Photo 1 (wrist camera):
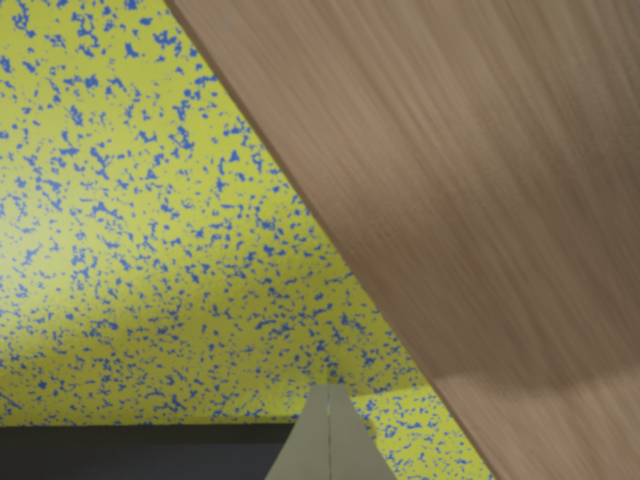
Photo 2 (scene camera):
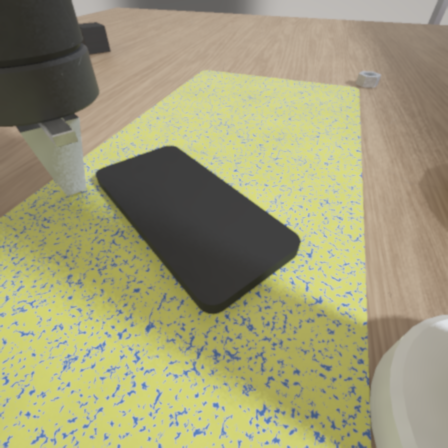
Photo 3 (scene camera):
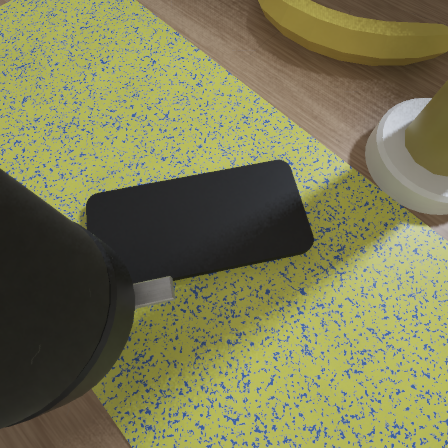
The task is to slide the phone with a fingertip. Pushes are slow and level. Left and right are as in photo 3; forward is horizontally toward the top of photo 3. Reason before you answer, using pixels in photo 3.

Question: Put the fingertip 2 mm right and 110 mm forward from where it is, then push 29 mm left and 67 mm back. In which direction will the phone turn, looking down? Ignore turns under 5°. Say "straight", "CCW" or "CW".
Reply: Center of mass: [197, 222]
Path: [131, 166] to [77, 253]
Looking along the push, its line passes 65 mm right of the center of mass.
Pushing on the right turns it counterclockwise.
Answer: CCW
